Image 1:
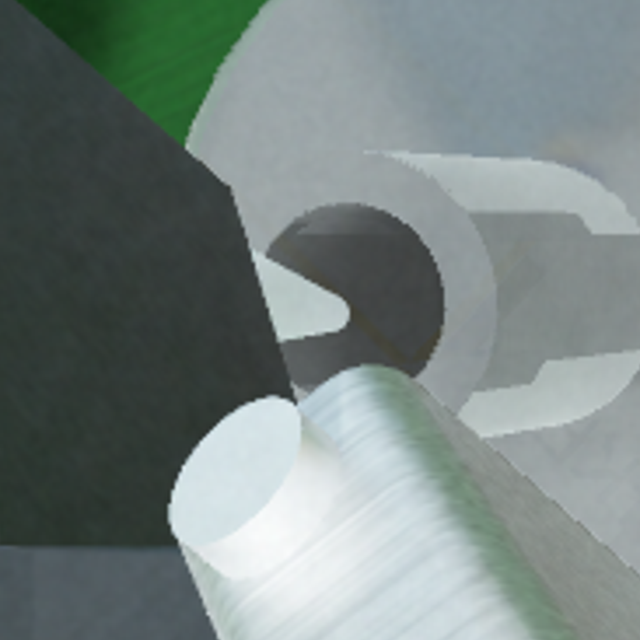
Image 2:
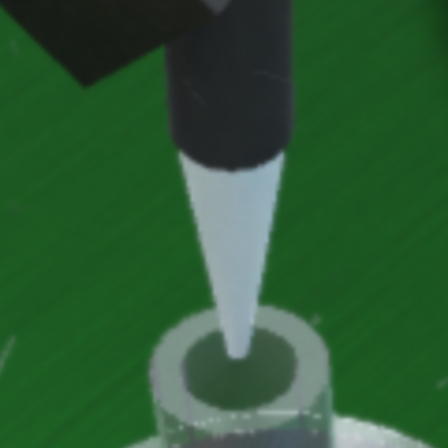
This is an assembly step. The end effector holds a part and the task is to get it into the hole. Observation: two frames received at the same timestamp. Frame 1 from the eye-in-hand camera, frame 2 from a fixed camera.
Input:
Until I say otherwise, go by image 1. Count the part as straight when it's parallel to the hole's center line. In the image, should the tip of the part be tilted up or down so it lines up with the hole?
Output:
up
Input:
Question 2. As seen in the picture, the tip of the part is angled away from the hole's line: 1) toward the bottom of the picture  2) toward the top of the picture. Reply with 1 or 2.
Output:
1
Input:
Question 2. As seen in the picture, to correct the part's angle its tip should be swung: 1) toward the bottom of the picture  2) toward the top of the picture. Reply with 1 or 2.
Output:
2
